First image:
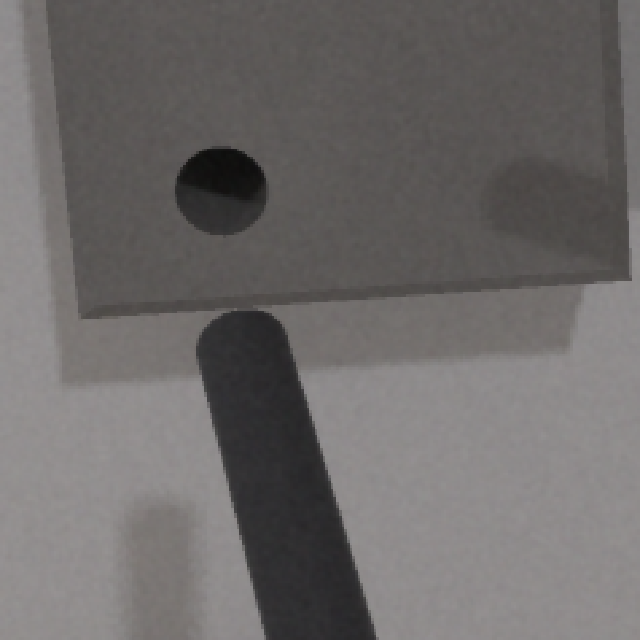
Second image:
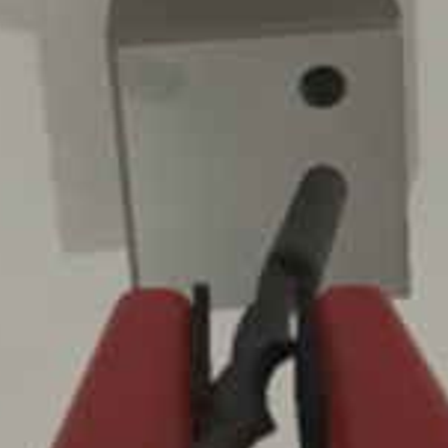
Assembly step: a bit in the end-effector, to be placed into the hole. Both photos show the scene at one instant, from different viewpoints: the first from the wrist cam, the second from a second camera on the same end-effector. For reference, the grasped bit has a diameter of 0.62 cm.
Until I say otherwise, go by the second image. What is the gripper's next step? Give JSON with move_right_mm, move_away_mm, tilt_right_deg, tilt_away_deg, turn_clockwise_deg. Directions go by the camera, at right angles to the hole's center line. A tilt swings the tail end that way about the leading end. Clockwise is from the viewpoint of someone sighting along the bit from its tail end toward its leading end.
{"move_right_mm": 2.3, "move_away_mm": 1.4, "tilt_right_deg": 8, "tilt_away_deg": 18, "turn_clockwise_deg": 0}
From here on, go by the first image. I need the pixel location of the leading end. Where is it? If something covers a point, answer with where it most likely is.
(240, 341)
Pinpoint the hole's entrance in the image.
(221, 191)
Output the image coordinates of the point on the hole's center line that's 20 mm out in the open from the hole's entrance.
(209, 278)
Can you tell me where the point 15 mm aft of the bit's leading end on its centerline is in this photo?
(280, 487)
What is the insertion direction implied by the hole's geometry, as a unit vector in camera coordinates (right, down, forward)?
[0.00, -0.25, 0.97]
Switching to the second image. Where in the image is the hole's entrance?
(322, 87)
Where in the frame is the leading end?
(324, 187)
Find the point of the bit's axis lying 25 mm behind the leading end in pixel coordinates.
(302, 248)
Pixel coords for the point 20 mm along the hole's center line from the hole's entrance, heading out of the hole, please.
(336, 155)
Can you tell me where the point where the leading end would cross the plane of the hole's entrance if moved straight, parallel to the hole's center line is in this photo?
(305, 81)
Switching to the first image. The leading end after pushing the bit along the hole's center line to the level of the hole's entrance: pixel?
(253, 203)
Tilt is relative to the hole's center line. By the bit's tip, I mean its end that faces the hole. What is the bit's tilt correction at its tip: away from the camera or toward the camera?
The tip needs 15° away from the camera.
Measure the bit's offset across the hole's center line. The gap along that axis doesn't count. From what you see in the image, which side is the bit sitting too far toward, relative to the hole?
The right
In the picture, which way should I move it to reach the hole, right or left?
left
